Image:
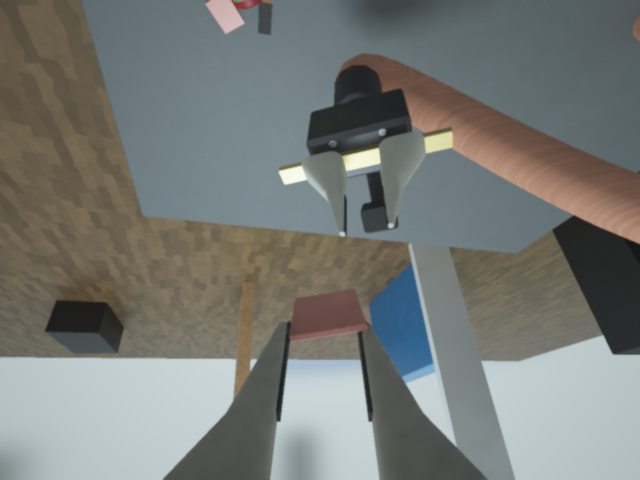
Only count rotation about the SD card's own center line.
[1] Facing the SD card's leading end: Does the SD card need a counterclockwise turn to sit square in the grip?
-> Yes

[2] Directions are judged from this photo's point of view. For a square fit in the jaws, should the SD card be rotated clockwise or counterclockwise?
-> Clockwise

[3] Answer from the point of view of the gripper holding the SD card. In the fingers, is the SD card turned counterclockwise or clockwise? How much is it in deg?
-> 9° counterclockwise

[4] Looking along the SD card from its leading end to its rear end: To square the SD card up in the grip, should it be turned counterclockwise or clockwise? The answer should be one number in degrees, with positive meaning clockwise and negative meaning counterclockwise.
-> -9
